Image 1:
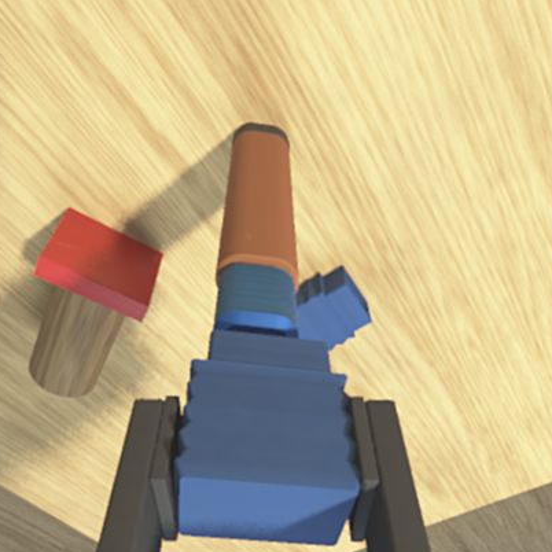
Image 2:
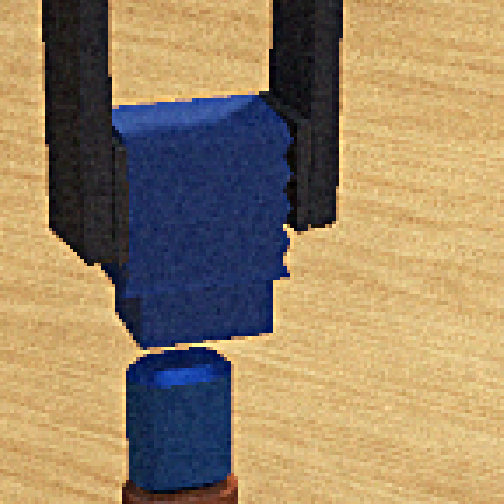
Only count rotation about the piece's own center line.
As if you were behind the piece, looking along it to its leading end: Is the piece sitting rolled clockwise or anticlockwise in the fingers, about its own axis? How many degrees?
clockwise, 7.0°
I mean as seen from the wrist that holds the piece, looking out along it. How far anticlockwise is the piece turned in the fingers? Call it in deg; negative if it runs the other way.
-7.0
